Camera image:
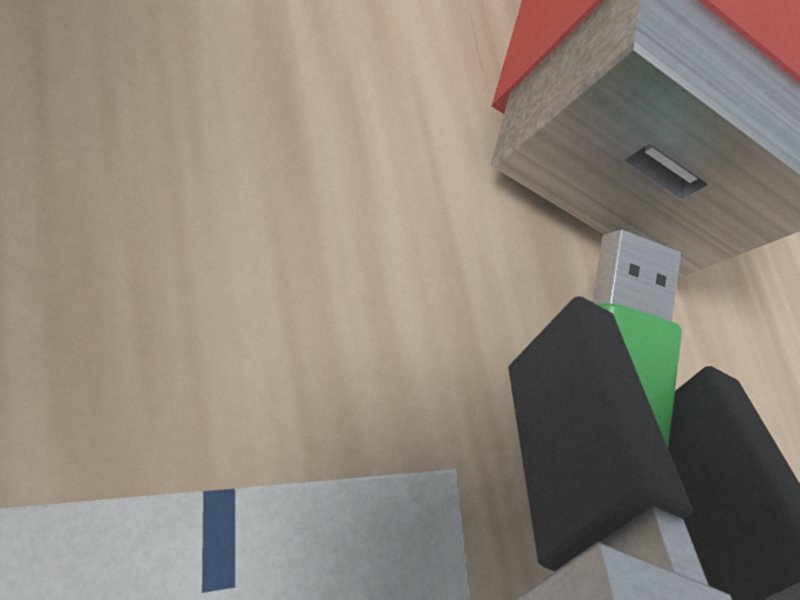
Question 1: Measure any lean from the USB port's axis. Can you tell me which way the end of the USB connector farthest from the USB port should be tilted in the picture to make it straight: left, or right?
Right

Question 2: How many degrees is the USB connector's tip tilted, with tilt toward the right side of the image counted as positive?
2°

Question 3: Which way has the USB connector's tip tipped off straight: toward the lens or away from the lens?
Toward the lens, by 16°.

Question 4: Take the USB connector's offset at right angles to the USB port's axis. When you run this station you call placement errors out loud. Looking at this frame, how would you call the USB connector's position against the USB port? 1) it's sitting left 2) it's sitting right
1

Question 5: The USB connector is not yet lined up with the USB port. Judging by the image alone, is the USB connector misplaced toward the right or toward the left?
Toward the left

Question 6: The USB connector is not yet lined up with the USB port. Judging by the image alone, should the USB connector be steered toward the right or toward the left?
Toward the right

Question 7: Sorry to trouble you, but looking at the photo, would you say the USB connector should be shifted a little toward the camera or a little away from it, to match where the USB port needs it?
toward

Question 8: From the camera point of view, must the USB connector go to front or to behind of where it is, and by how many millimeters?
To front, 6.7 mm

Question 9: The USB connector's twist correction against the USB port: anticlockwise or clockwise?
The twist correction is clockwise.
